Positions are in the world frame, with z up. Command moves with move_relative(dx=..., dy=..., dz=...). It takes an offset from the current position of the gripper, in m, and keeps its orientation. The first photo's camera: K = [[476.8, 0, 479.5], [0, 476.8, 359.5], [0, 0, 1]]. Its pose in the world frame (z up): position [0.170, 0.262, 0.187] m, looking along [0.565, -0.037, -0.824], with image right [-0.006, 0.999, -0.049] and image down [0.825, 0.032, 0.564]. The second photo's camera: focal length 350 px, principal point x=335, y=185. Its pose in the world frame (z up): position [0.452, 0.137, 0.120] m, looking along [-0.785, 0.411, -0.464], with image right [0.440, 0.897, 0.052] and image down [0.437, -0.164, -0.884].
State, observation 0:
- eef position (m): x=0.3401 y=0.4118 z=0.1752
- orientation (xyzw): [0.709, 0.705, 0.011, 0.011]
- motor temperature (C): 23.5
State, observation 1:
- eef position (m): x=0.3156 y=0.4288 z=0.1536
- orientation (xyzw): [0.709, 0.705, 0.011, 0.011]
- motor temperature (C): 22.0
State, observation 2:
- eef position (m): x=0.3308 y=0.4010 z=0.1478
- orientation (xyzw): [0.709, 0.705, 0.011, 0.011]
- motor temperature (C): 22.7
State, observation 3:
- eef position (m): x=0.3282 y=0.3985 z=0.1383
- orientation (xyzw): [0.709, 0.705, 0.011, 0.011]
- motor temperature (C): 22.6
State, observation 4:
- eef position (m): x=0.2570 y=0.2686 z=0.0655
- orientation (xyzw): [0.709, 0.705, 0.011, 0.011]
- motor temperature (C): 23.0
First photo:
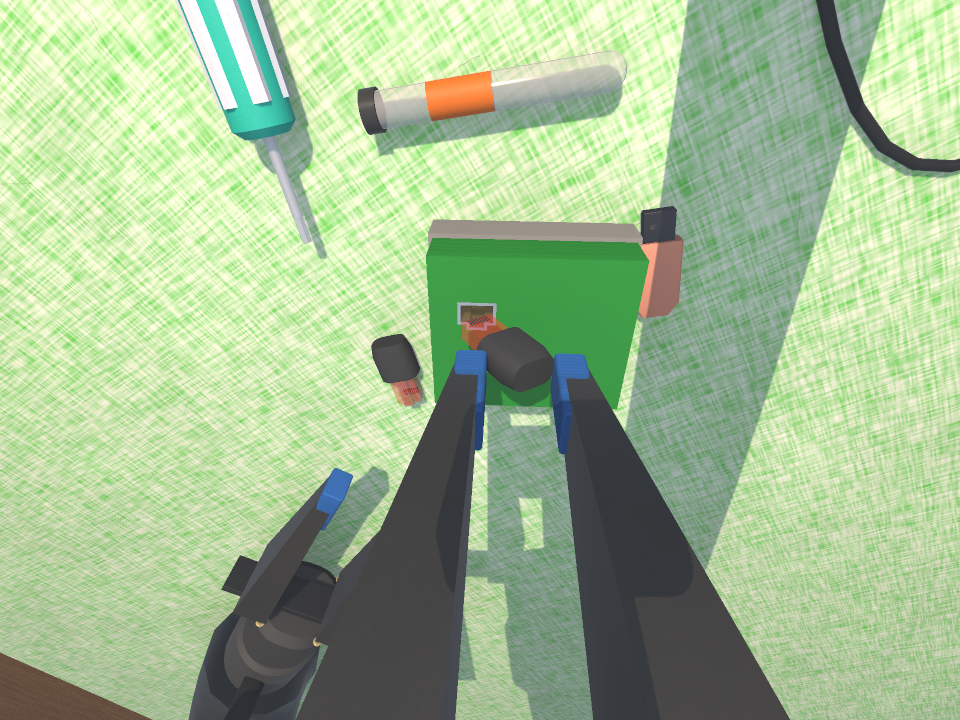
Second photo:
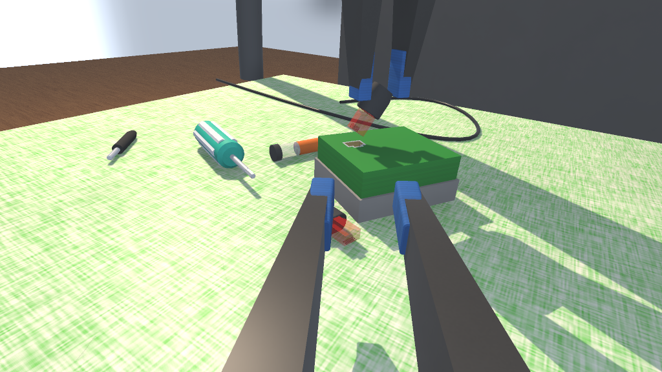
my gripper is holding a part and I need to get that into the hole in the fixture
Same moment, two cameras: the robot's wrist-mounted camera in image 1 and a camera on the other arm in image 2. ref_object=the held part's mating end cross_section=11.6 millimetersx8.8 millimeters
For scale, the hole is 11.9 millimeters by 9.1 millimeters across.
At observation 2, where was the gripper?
x=0.3308 y=0.4010 z=0.1478
